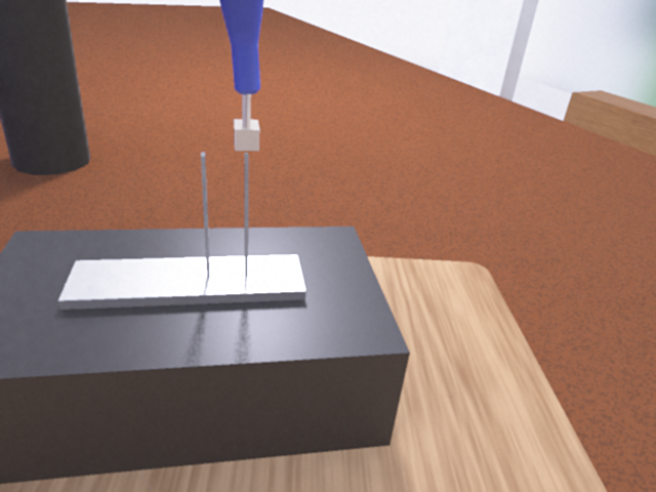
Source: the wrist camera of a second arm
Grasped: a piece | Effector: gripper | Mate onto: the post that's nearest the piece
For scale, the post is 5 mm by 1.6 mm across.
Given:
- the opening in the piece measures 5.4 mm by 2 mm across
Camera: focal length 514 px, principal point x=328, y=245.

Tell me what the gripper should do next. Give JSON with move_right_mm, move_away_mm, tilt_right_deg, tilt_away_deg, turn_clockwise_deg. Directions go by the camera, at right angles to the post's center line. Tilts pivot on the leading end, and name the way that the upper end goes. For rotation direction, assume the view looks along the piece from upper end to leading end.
{"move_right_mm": -0.1, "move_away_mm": -0.1, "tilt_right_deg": 0, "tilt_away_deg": 0, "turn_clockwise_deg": 0}
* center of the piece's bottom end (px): x=246, y=145
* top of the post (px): x=246, y=154
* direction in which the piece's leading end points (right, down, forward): [-0.08, 0.86, 0.51]
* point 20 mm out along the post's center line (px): x=246, y=109
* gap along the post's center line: 4 mm
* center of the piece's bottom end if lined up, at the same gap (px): x=246, y=145
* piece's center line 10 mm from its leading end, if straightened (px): x=246, y=122
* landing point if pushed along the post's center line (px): x=246, y=154
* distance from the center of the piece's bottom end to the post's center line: 0 mm
